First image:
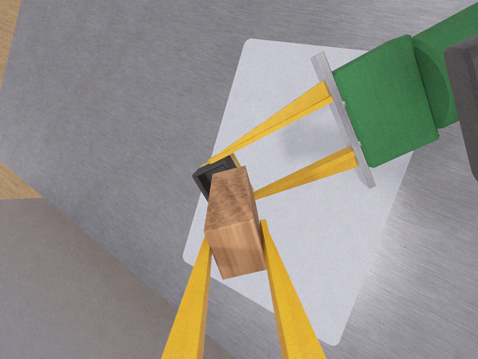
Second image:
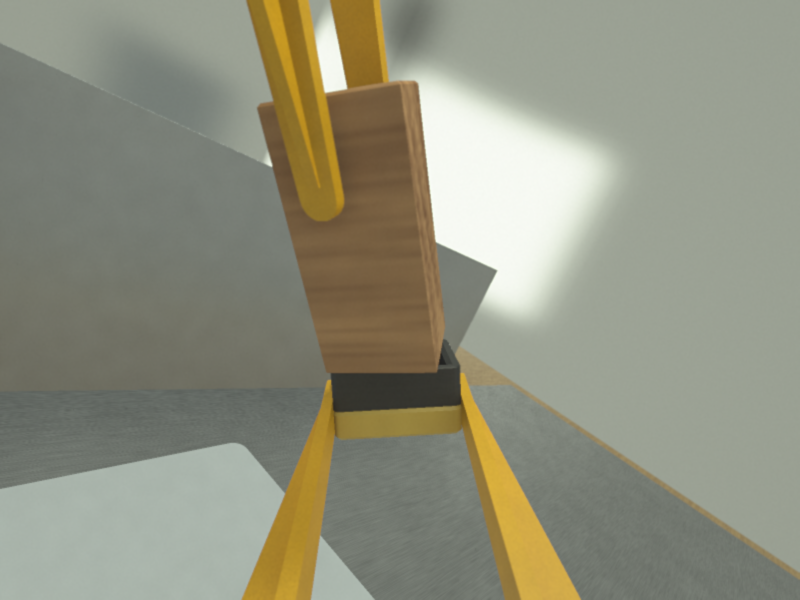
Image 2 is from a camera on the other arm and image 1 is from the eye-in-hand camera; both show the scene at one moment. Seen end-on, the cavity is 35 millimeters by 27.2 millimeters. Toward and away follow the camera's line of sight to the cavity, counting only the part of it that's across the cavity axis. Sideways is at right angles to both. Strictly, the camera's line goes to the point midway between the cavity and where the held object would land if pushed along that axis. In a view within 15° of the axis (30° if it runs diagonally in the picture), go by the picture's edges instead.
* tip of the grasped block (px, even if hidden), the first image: [234, 188]
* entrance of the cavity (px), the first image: [219, 189]
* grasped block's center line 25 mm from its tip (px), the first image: [235, 203]
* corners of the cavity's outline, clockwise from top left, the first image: [196, 177], [222, 166], [243, 201], [217, 210]
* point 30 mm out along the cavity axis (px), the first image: [207, 208]
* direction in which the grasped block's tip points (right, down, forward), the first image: [-0.03, -0.41, 0.91]
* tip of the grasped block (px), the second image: [389, 350]
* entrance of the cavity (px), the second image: [394, 354]
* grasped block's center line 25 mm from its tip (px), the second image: [376, 280]
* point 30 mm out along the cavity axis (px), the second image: [390, 272]
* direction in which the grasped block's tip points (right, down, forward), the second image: [0.14, 0.89, 0.43]
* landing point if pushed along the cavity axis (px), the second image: [390, 368]
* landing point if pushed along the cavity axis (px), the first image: [236, 184]
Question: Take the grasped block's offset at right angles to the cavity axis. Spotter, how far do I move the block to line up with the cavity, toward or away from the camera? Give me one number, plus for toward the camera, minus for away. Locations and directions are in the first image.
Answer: -12.9 mm
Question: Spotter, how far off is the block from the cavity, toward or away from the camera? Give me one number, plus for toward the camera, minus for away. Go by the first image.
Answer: +12.9 mm
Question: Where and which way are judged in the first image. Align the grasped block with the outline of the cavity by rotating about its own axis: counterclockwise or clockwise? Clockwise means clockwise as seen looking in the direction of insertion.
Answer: counterclockwise
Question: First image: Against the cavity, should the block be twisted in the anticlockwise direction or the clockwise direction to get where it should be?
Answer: anticlockwise
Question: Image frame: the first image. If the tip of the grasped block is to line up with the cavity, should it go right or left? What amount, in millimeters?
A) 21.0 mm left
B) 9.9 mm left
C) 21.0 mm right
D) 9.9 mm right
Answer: B
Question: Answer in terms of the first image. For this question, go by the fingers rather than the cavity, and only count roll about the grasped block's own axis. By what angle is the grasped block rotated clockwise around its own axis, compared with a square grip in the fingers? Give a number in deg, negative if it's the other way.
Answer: -13.3
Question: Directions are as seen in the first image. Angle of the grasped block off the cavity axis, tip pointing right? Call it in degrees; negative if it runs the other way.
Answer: -13.2
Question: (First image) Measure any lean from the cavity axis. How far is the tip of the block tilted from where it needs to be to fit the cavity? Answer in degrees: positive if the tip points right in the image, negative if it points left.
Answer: -13.2°
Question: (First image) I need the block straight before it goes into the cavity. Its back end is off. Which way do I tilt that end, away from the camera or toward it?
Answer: Away from the camera.
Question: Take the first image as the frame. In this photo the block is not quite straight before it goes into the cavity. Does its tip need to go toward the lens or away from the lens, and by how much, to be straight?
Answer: Toward the lens, 10.2°
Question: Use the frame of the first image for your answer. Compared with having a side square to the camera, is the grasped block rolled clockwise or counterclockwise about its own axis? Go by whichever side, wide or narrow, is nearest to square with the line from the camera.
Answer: counterclockwise
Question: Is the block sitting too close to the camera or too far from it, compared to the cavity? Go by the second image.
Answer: Too close
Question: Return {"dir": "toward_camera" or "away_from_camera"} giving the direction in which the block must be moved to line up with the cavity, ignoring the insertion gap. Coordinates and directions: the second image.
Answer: {"dir": "away_from_camera"}
